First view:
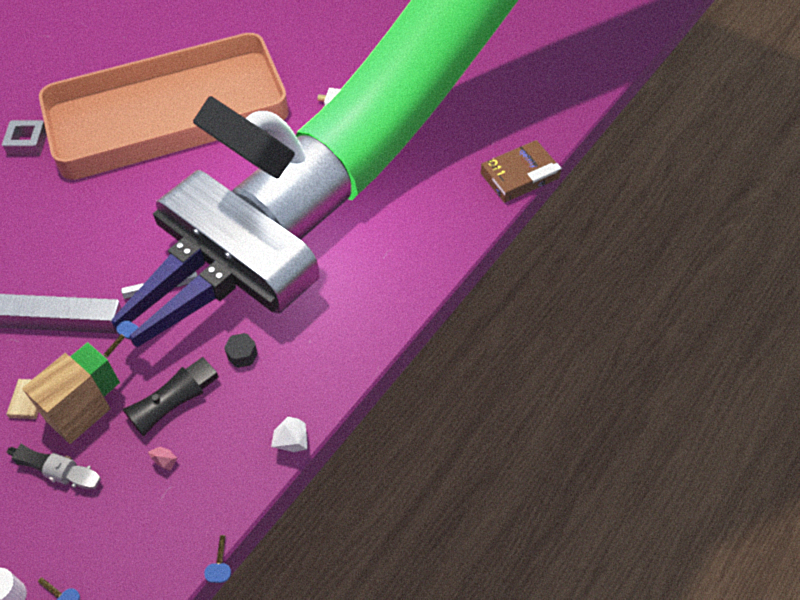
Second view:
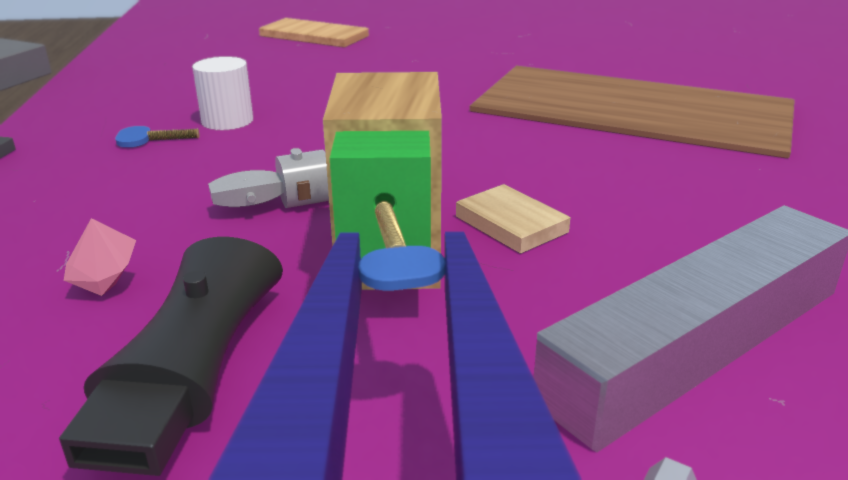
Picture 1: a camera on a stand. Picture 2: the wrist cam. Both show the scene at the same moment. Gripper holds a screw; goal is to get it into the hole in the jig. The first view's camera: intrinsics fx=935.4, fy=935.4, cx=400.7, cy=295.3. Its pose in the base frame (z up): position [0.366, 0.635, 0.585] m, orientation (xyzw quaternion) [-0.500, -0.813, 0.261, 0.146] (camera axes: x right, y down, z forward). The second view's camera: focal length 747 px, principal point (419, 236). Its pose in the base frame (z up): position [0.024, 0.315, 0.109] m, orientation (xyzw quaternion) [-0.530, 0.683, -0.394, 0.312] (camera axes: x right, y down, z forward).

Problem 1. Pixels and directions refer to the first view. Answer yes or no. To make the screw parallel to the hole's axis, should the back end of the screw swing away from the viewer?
No
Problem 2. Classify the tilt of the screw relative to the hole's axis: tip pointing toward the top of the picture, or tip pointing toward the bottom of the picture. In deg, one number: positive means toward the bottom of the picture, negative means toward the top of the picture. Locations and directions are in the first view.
+9
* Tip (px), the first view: (105, 355)
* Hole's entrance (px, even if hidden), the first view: (101, 358)
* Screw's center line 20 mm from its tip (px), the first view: (124, 334)
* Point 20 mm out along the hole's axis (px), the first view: (124, 339)
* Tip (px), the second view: (383, 209)
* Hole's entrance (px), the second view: (384, 203)
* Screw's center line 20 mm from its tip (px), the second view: (398, 255)
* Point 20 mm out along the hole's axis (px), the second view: (381, 248)
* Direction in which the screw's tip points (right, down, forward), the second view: [-0.19, -0.48, 0.86]
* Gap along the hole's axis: 3.1 mm
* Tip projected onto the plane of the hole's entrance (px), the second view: (384, 203)
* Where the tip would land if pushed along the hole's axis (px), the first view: (101, 358)
